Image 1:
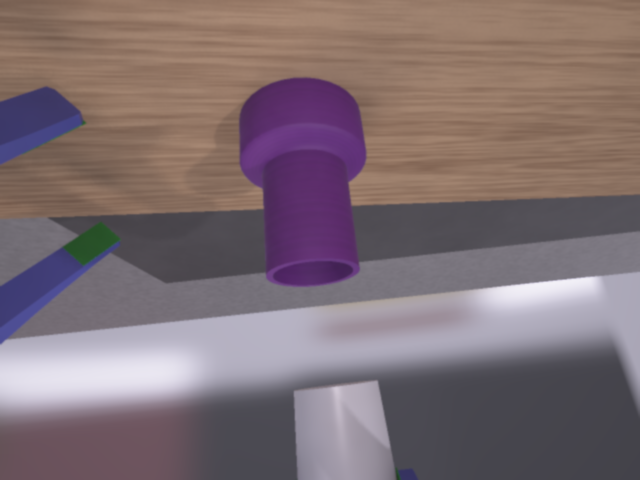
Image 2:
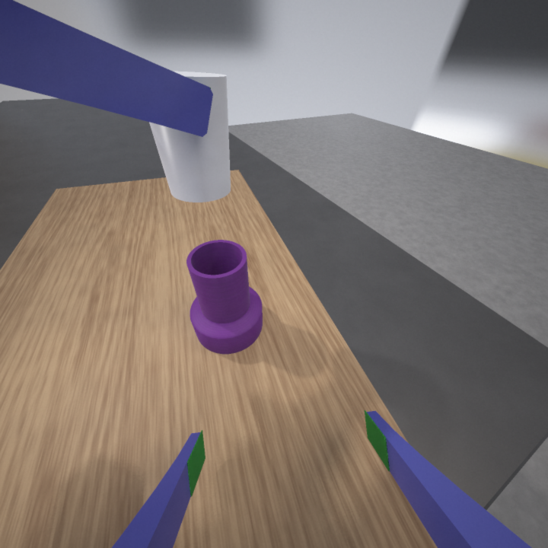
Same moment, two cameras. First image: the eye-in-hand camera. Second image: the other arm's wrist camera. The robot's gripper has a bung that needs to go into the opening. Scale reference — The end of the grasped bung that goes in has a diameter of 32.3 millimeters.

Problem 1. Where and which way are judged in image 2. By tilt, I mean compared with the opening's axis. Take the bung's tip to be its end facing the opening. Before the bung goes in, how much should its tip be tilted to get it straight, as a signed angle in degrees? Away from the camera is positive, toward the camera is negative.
+2°
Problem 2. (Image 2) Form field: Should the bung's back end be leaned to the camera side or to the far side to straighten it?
The back end should be leaned 2° to the camera side.
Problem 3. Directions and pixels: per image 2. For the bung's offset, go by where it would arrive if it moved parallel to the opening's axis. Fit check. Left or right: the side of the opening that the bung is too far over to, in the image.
Left
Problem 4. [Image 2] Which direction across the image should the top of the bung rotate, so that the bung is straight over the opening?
Left
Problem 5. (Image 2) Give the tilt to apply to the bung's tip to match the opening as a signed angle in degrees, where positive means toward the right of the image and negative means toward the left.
+2°
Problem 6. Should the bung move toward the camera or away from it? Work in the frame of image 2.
toward
